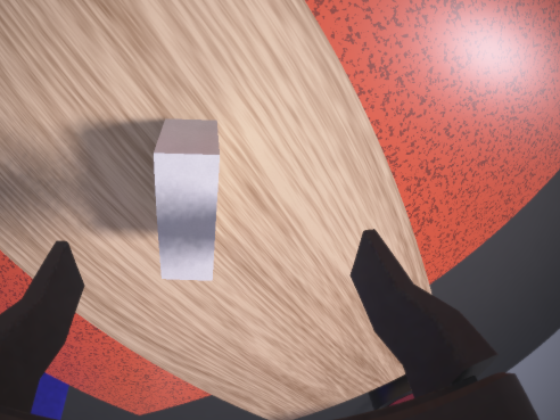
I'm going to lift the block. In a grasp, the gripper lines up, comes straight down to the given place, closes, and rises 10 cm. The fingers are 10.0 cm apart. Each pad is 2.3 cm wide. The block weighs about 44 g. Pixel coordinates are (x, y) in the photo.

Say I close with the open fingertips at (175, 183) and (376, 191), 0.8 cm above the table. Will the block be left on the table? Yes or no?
Yes
